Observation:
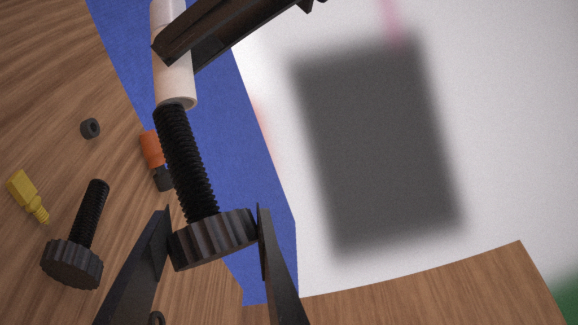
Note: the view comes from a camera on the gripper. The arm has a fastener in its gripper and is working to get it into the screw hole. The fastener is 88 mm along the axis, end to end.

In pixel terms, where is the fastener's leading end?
[167, 110]

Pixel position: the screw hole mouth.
[176, 105]

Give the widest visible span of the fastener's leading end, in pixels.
31 px

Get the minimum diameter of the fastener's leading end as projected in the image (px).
15 px

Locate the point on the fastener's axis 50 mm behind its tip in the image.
[193, 189]

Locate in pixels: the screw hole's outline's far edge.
[177, 111]

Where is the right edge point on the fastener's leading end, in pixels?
[182, 106]

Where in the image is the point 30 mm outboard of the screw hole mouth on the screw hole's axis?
[183, 153]

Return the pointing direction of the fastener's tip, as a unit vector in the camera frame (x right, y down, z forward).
[-0.40, -0.89, 0.24]

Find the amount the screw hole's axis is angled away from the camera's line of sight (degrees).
68°

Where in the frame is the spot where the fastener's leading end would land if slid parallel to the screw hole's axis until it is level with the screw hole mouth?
[166, 103]

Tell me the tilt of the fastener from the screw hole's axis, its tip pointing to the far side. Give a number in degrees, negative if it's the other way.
9

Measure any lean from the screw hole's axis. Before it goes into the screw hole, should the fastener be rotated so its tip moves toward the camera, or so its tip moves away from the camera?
It should be rotated so its tip moves toward the camera.

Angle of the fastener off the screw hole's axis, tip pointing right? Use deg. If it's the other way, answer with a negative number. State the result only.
-9

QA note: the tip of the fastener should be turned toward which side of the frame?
Right

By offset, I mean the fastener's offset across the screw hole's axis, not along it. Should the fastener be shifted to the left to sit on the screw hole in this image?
No

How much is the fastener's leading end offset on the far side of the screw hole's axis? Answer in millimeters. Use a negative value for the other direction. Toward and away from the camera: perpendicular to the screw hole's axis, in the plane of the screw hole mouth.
-6
